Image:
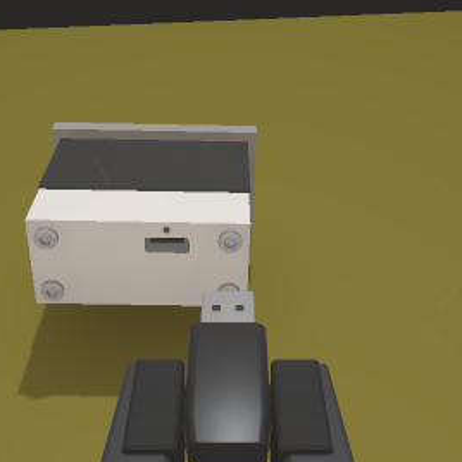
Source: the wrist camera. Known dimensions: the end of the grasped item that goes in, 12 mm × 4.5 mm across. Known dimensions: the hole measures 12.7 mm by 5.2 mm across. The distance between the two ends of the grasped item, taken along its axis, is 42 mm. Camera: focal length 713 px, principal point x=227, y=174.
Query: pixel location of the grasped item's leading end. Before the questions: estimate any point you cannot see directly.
x=227, y=298

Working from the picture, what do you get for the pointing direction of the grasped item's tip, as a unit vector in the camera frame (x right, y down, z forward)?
[0.00, -0.54, 0.84]

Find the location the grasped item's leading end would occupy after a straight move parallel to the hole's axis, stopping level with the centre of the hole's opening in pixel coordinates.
x=228, y=216

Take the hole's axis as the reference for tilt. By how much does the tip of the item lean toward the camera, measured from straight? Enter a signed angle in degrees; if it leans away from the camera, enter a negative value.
4°

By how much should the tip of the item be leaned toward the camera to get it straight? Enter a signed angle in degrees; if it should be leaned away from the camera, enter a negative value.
-4°

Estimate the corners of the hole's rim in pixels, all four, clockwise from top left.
x=144, y=237, x=189, y=238, x=189, y=253, x=145, y=252

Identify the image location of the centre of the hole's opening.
x=167, y=245

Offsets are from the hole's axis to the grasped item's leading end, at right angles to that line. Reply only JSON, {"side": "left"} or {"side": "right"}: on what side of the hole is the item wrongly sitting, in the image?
{"side": "right"}

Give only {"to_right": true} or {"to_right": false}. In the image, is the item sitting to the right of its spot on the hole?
{"to_right": true}

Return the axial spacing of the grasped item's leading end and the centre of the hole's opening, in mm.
35.7

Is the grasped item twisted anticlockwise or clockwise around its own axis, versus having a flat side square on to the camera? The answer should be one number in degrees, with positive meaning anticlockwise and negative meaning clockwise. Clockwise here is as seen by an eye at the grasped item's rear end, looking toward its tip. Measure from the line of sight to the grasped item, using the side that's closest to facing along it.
0

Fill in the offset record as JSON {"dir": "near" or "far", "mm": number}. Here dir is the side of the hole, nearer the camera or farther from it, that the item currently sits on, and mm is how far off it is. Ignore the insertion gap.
{"dir": "near", "mm": 11.0}

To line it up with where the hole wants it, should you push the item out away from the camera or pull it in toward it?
Push out
